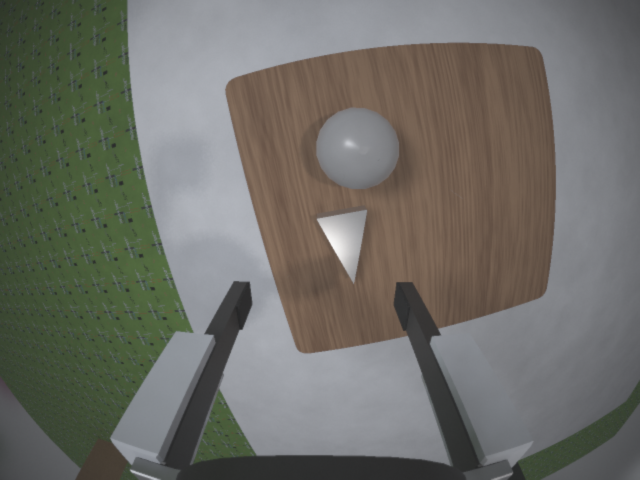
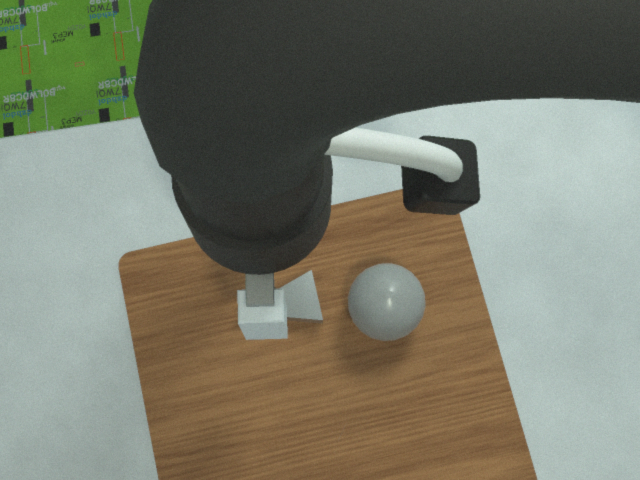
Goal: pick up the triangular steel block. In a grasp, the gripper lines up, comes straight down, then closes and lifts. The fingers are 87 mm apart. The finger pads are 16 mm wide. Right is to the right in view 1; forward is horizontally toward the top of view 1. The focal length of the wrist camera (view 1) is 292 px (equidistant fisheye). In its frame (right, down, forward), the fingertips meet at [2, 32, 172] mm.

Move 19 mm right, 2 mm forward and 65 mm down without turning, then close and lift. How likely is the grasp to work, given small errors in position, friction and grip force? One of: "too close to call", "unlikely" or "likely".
too close to call

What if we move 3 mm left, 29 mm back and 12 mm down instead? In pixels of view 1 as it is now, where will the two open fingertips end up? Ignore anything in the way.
[255, 320] and [381, 321]

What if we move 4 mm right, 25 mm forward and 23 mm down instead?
[261, 242] and [396, 242]
